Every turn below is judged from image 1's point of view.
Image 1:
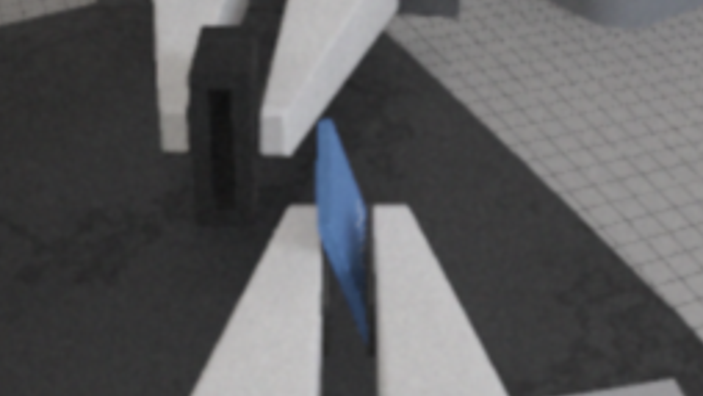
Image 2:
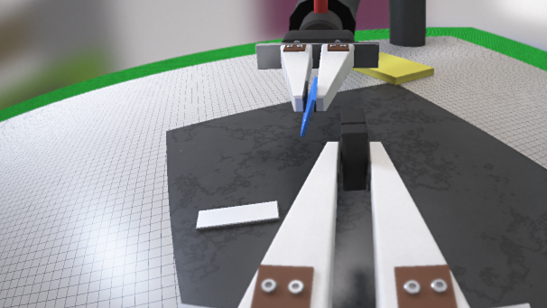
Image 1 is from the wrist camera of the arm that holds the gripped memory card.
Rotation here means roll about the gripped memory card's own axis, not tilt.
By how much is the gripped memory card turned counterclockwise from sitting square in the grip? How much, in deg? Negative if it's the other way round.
18
